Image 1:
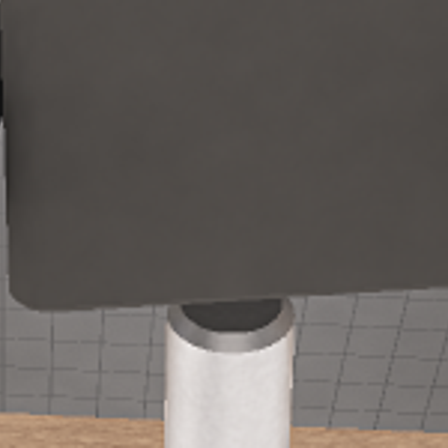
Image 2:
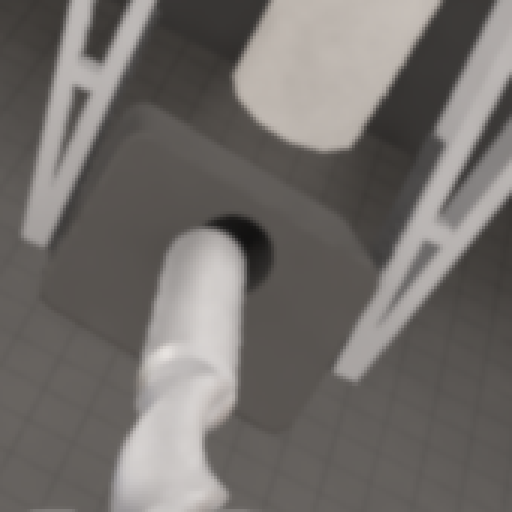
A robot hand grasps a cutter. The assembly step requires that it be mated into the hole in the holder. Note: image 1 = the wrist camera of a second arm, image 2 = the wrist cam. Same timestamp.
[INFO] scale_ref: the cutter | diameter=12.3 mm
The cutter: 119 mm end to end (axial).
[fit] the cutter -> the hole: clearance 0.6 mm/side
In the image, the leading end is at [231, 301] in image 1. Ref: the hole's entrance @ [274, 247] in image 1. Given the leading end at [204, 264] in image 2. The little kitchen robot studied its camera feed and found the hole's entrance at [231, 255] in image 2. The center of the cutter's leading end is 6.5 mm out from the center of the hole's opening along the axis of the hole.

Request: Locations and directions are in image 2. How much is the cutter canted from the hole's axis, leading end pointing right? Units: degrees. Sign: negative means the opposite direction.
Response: 5
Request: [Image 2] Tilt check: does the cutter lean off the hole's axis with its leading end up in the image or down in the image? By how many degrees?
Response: 5° up
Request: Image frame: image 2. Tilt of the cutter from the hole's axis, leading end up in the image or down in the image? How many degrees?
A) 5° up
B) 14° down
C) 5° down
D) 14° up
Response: A
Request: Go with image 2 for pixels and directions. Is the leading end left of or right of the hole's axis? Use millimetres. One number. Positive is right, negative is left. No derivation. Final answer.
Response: -4.5
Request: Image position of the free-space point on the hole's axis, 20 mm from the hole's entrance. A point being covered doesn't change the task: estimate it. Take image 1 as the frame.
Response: [274, 443]
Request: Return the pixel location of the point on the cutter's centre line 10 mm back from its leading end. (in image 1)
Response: [228, 390]
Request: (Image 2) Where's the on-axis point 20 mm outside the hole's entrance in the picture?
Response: [238, 283]
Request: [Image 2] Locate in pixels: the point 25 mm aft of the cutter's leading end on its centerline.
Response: [196, 317]
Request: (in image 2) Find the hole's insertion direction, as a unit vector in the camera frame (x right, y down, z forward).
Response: [0.02, -0.22, 0.98]
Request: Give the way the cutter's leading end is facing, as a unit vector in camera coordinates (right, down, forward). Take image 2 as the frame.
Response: [0.10, -0.30, 0.95]
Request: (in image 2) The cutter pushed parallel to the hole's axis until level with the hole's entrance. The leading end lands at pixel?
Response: [203, 256]
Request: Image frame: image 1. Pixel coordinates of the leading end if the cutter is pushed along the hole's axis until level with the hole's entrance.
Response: [230, 237]
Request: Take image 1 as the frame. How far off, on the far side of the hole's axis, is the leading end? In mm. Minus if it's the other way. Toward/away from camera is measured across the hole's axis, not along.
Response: 2.0
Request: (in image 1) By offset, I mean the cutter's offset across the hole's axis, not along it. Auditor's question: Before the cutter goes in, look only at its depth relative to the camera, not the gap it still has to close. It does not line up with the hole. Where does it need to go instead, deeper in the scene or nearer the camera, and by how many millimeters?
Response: Nearer the camera, 2.0 mm
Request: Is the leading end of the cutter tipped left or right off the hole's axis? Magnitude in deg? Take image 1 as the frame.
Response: 2° right
